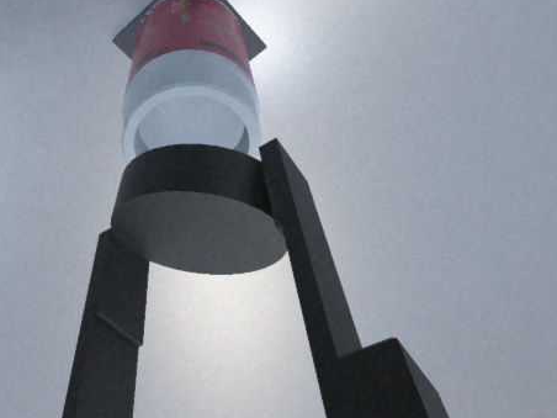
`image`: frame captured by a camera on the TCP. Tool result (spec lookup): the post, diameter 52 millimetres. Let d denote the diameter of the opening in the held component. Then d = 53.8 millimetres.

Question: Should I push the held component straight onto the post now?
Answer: No. Tilt the held component's tail end 9° right and 18° toward the camera, pivoting on its leading end. Shift the held component 3.9 mm left and 4.9 mm toward the camera. Then slide it straight on.
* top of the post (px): (191, 146)
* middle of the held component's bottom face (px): (204, 194)
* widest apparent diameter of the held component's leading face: 169 px
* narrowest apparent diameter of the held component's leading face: 88 px
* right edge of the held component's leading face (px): (288, 202)
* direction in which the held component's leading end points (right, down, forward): [0.13, -0.80, 0.59]
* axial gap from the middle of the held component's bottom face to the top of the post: 21.4 mm
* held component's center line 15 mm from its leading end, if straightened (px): (205, 225)
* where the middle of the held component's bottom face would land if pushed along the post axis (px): (202, 156)
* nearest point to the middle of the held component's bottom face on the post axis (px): (192, 183)
